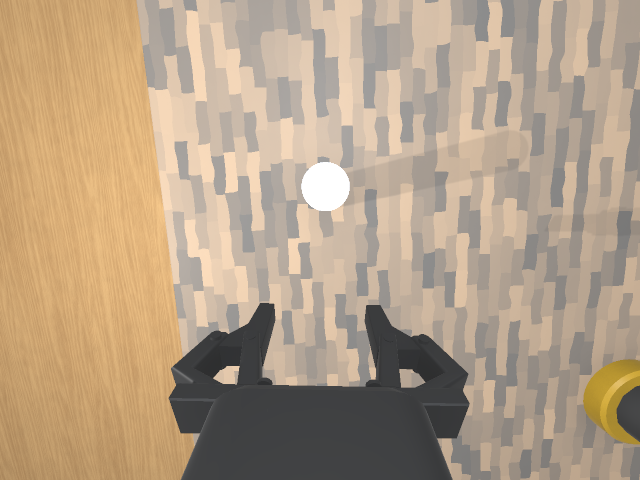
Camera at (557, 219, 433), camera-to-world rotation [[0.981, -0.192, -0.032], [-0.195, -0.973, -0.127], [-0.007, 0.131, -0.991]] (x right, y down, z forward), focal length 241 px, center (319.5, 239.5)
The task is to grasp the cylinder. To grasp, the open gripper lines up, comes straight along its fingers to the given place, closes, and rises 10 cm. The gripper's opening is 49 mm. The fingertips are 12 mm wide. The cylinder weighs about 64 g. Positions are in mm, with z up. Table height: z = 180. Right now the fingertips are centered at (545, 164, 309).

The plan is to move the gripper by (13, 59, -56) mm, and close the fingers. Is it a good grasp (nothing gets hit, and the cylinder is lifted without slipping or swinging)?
Yes

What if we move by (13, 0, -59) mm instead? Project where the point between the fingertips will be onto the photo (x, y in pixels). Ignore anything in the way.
(337, 277)

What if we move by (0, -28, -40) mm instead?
(327, 325)

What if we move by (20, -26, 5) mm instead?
(366, 355)

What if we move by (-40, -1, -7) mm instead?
(252, 321)
